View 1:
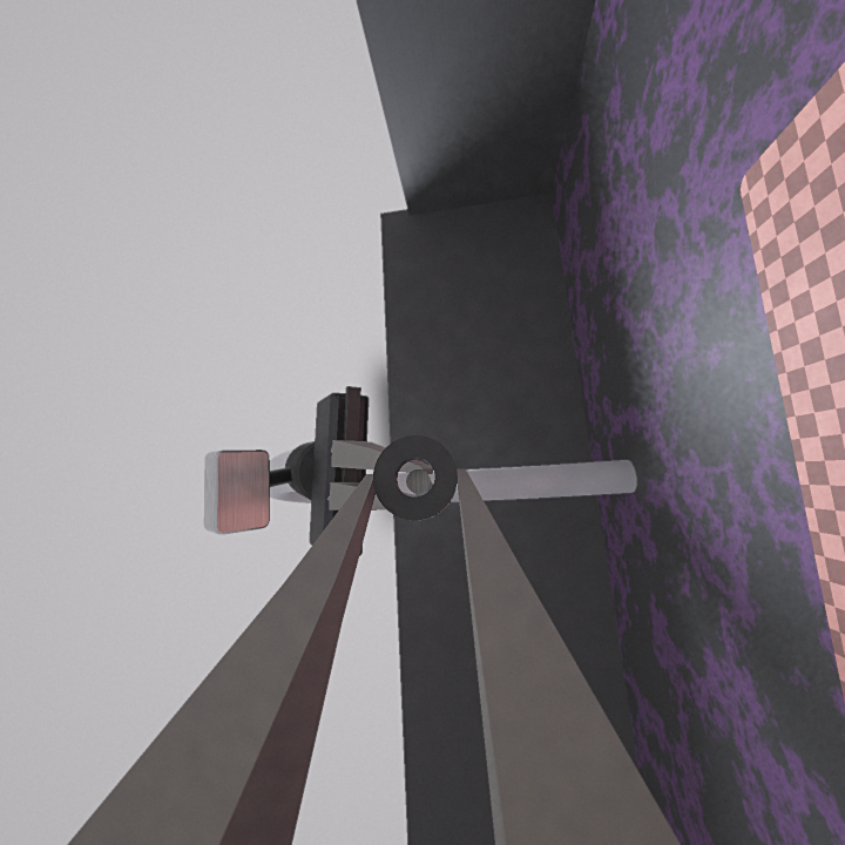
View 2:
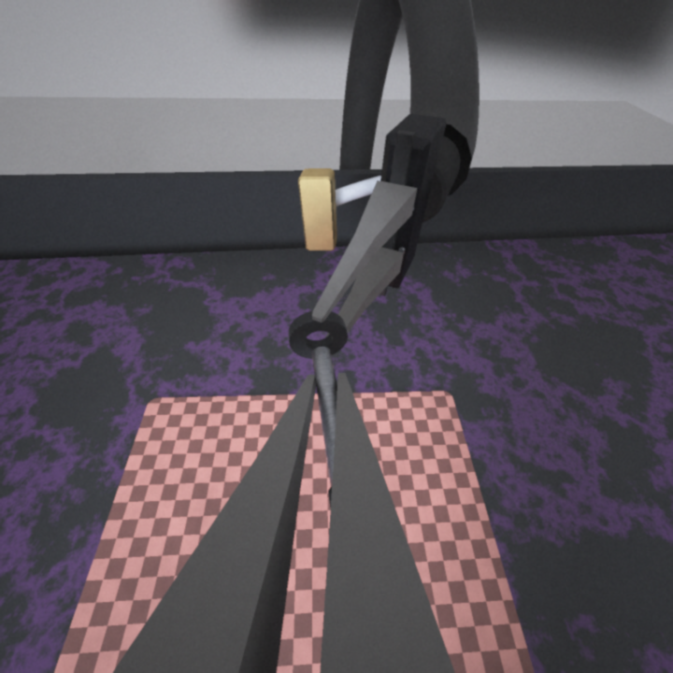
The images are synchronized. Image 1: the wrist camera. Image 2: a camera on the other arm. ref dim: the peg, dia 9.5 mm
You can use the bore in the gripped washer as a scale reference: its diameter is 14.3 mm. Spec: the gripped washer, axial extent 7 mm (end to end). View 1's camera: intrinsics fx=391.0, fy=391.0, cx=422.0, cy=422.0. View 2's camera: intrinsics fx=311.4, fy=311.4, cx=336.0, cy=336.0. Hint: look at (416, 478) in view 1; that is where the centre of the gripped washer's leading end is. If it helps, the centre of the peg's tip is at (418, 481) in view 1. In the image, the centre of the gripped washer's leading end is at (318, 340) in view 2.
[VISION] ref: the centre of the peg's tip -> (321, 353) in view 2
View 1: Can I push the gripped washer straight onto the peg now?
Yes. It's lined up and straight, so guide it straight on.
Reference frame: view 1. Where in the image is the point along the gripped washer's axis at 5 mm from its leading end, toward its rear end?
(415, 477)
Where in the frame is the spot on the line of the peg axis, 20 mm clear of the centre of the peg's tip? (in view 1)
(413, 474)
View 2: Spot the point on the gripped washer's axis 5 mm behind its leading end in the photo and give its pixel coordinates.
(317, 333)
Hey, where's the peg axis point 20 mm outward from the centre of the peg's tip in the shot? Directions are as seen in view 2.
(316, 324)
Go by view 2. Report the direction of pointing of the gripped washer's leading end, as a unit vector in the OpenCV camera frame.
[0.16, 0.74, -0.65]
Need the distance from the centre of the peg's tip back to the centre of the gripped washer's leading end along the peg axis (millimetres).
8.1 mm
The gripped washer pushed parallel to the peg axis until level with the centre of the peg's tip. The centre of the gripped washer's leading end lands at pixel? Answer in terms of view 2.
(321, 353)
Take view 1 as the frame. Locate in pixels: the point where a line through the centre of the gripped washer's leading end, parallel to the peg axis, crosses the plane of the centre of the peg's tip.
(418, 481)
